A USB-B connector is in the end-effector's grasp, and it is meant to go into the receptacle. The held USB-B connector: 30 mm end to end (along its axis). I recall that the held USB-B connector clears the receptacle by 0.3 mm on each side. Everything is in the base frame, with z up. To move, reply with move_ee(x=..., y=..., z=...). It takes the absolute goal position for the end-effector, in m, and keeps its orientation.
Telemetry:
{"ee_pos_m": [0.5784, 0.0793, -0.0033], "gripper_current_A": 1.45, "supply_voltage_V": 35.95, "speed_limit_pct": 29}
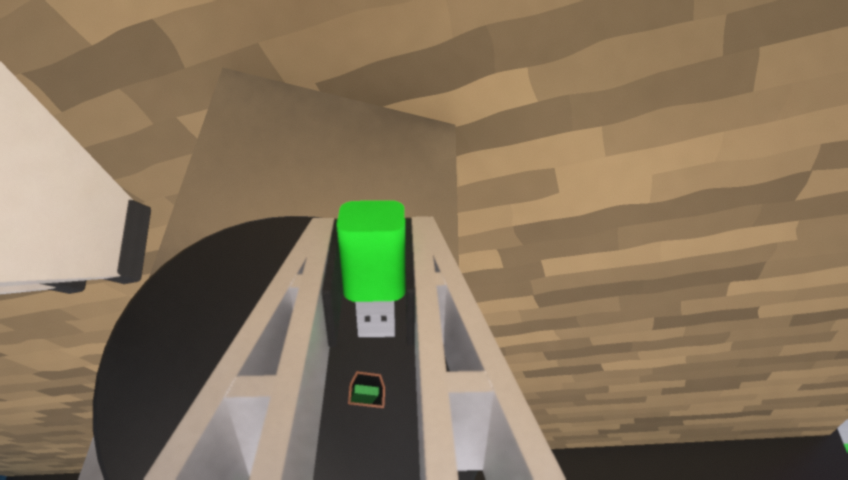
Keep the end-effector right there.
move_ee(x=0.5784, y=0.0793, z=-0.0033)
